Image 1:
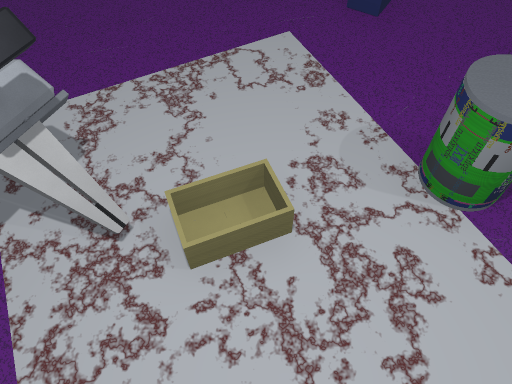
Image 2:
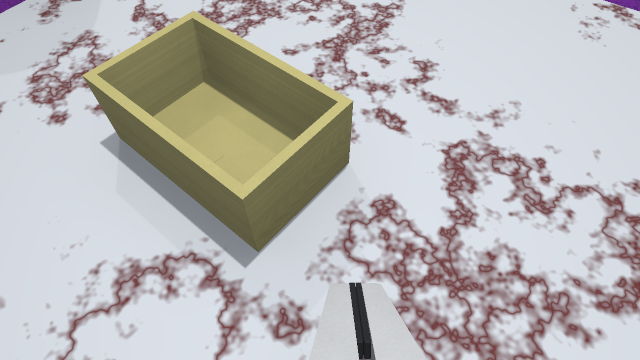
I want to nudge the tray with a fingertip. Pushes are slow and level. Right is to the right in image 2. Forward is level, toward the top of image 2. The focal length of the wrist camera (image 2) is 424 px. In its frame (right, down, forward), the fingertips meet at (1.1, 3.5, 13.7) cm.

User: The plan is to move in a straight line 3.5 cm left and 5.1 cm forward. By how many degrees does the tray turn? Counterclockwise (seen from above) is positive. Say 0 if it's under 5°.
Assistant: 0

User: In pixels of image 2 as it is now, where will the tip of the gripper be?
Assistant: (259, 166)

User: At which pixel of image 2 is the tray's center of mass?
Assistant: (224, 127)
